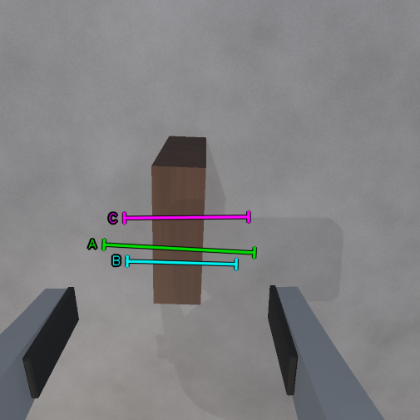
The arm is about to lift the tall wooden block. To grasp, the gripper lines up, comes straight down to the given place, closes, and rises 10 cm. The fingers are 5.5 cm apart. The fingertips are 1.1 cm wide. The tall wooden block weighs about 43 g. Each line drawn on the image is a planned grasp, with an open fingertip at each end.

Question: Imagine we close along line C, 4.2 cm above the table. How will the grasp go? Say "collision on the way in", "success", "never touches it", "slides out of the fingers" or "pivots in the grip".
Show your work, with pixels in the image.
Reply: Open fingertips: (124, 218) and (248, 216)
Way in: clear.
The fingers overlap it by 2.2 cm from their tips.
Width at the pads: 1.9 cm
Once gripped, the pads press on it head-on.
Weight: about 43 g
Center of mass: (183, 210), 0.1 cm horizontally from the middle of where it's gripped
The pads can hold that.
Answer: success
